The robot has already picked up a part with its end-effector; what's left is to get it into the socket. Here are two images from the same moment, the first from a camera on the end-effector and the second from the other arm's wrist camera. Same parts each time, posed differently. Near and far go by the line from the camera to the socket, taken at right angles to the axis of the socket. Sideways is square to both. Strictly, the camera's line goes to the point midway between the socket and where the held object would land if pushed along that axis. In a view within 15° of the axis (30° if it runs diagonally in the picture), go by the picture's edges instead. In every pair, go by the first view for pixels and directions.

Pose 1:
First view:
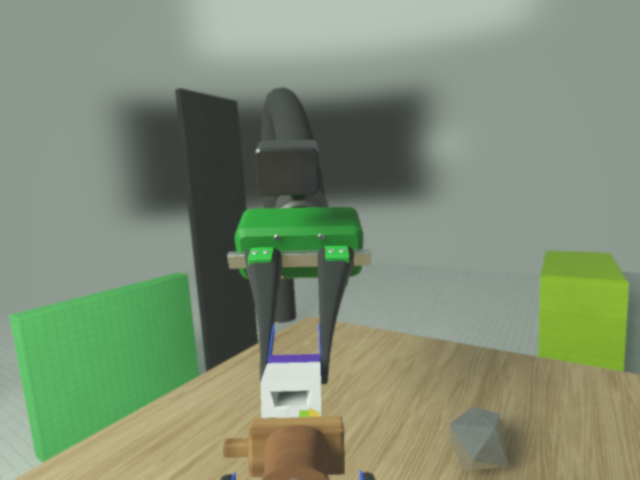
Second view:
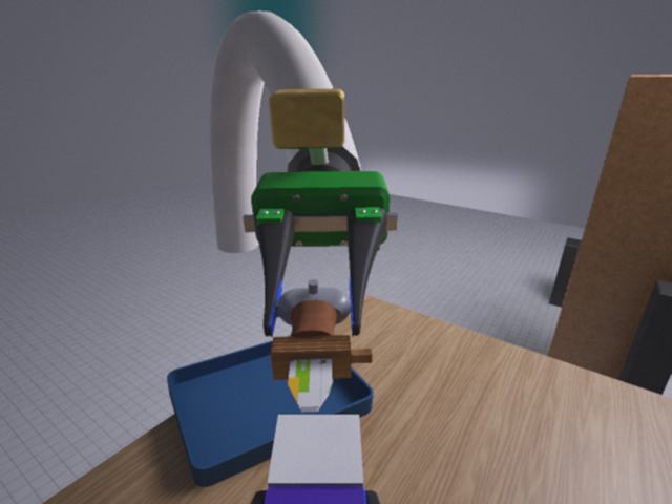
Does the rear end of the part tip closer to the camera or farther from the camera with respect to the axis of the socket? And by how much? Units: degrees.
1° closer
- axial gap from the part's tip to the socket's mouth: 9.0 mm

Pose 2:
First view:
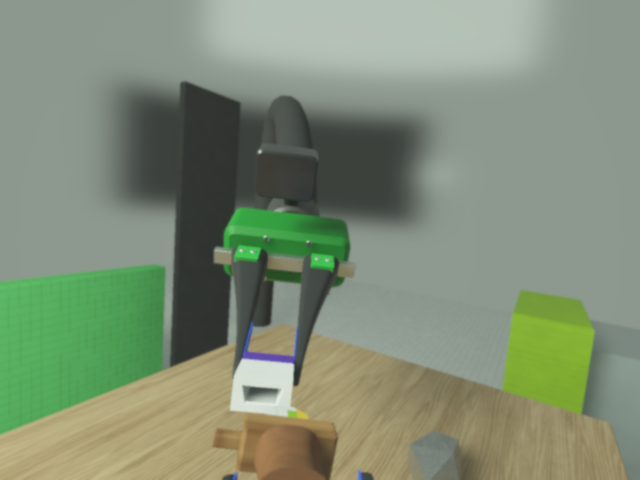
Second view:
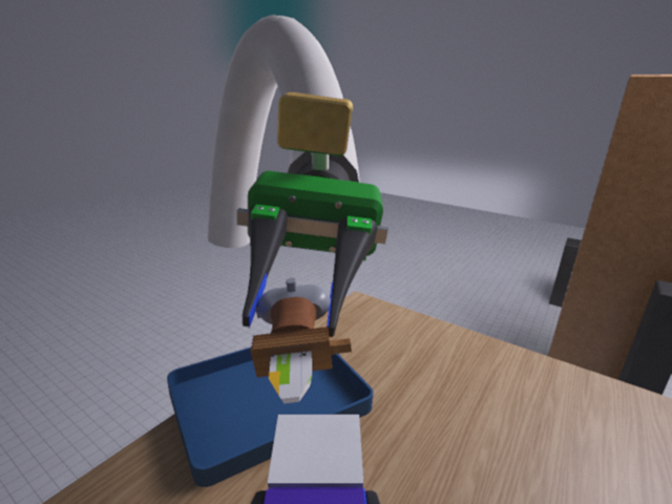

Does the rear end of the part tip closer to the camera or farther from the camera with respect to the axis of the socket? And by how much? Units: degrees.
1° farther
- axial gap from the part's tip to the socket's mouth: 12.3 mm

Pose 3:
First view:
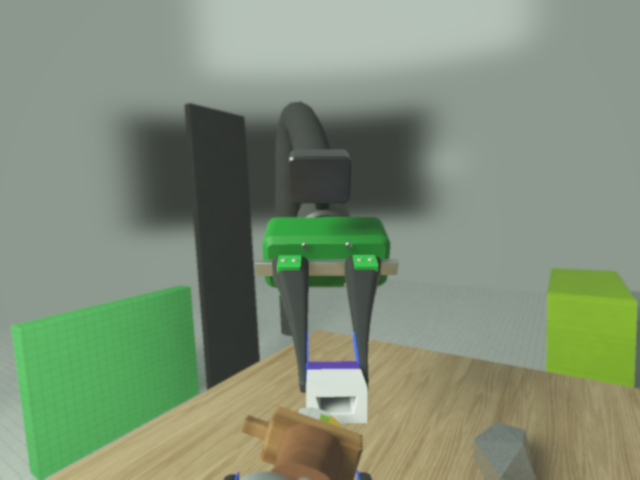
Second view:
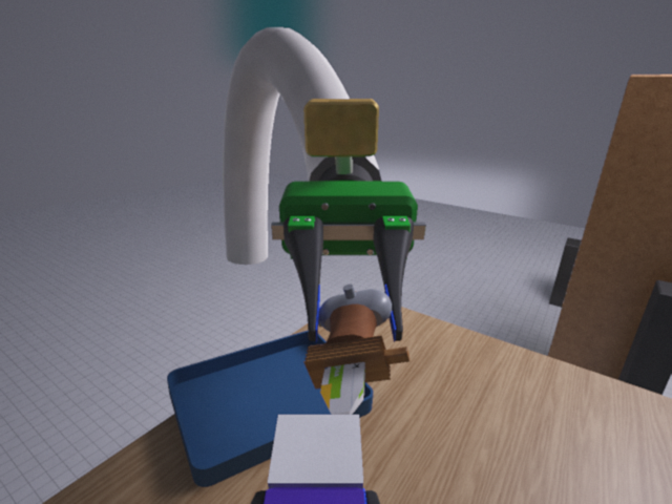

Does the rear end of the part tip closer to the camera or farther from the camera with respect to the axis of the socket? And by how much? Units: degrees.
1° closer
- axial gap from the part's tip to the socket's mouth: 6.3 mm

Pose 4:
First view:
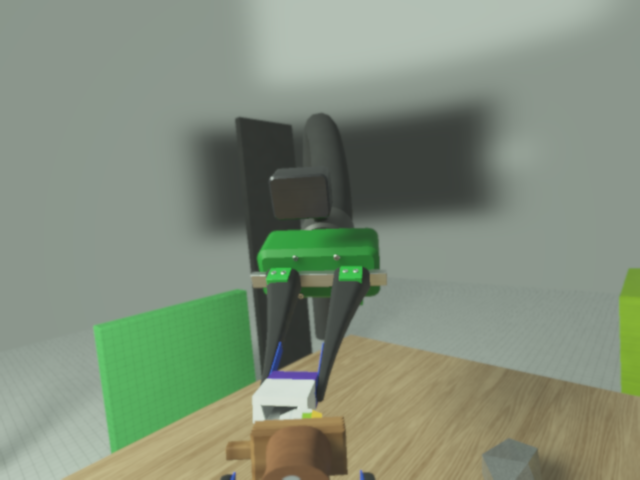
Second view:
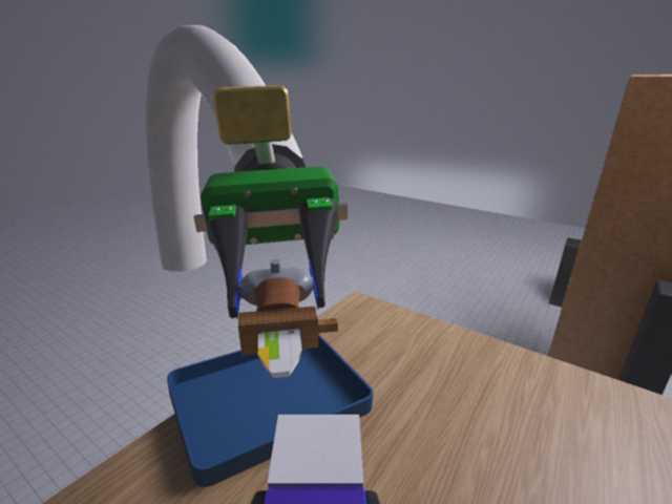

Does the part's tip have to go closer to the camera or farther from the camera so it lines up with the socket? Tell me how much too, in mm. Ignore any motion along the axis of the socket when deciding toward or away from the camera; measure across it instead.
14.7 mm farther
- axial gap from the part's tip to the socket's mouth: 16.8 mm
